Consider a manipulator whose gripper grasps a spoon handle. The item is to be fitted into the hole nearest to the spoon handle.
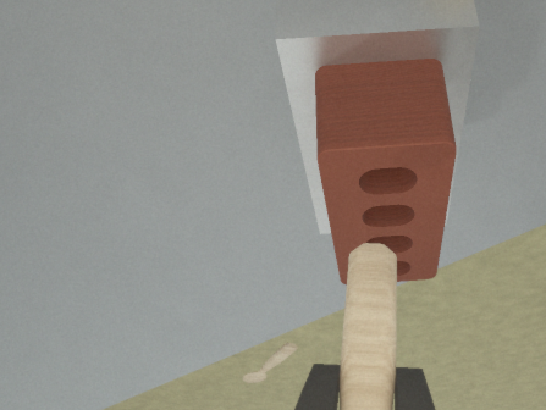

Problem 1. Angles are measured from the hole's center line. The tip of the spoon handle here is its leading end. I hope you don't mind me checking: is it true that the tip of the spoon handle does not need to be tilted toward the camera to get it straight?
No
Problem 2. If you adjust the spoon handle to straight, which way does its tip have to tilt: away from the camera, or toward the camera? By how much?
Toward the camera, 12 degrees
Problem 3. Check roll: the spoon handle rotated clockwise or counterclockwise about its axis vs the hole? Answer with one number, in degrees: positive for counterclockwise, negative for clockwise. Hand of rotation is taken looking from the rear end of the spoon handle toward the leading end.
-4
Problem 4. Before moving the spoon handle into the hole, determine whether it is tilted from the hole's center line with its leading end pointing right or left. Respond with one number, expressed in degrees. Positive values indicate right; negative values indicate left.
+5
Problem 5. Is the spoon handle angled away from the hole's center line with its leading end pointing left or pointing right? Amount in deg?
right, 5°
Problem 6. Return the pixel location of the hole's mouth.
(387, 181)
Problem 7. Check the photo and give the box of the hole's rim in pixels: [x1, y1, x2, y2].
[358, 167, 416, 194]
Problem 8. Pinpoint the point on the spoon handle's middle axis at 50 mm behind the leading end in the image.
(367, 386)
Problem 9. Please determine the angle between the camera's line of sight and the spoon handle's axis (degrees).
46°
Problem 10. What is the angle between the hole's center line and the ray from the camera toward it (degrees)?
50°
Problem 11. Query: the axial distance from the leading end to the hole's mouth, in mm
26.4 mm
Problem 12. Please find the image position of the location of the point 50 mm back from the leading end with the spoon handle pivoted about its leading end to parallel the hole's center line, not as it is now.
(385, 399)
